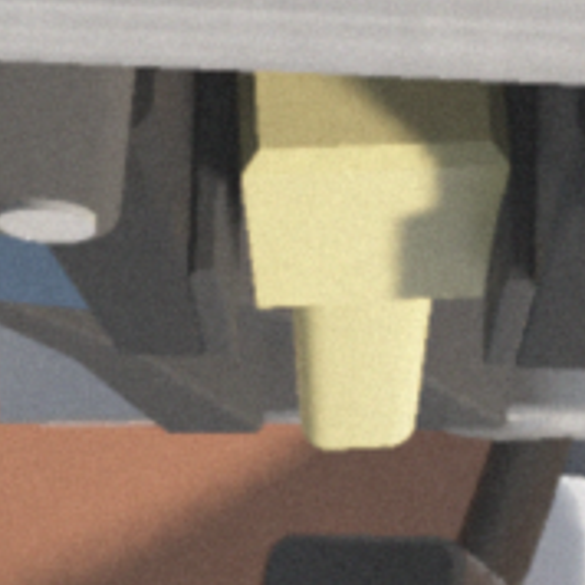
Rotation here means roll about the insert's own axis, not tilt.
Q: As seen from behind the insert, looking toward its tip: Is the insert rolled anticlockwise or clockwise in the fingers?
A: anticlockwise
